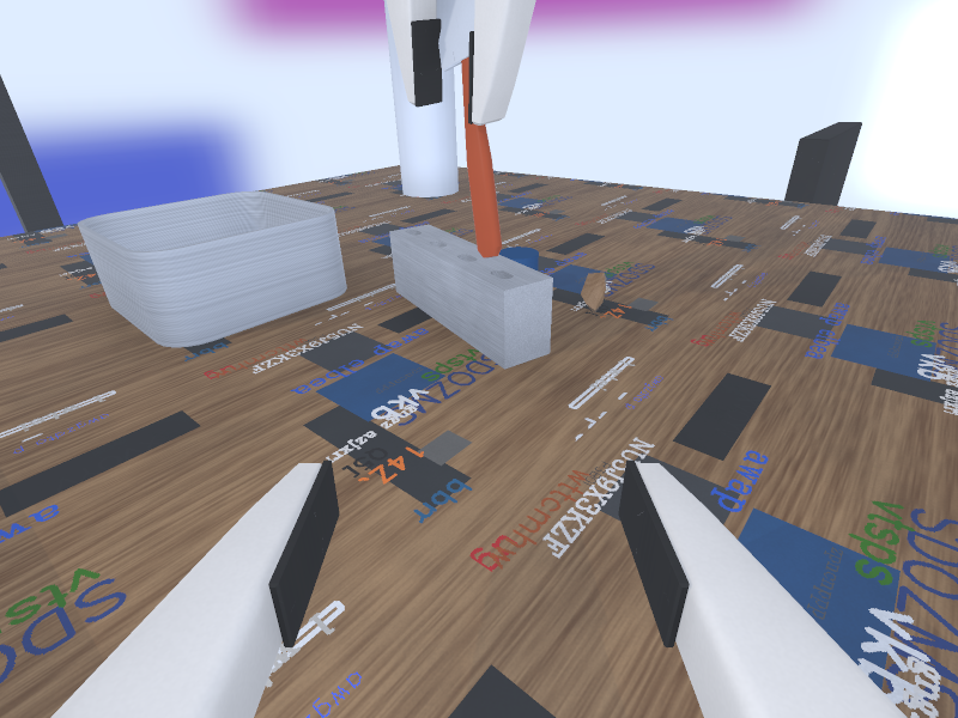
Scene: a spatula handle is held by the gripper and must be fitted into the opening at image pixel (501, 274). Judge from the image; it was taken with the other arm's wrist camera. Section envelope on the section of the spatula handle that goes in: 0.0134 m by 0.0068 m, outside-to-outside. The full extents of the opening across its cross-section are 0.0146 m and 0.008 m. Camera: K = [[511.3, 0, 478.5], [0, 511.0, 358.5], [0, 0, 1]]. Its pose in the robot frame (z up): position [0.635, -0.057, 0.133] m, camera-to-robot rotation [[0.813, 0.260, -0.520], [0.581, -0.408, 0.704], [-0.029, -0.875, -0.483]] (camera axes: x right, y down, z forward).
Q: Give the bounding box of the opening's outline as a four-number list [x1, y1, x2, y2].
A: [490, 270, 513, 278]
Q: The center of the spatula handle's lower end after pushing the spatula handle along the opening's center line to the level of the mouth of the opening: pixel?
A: x=491, y=283
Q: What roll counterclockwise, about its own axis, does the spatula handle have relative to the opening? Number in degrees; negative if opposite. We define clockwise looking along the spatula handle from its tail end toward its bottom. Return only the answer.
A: +18
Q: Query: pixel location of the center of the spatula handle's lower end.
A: x=490, y=257
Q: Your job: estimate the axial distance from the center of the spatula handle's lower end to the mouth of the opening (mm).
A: 13
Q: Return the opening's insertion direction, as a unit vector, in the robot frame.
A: [0.00, 0.00, -1.00]
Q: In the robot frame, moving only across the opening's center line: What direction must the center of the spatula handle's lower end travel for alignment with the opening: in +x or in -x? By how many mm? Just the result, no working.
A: 2 mm -x
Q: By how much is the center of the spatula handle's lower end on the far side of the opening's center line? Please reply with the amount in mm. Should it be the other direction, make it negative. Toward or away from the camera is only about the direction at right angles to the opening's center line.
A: -12
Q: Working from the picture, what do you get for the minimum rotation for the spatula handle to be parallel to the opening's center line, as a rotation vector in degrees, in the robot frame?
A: [13, 17, 0]
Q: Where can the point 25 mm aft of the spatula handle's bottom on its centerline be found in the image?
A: x=484, y=203
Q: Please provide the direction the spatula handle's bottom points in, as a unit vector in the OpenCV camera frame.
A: [0.13, 0.98, 0.14]
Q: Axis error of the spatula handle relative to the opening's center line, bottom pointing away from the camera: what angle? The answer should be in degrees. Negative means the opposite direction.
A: -21
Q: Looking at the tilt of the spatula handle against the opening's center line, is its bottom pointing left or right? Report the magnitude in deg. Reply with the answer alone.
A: 6 degrees right
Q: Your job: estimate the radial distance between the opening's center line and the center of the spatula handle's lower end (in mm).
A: 13
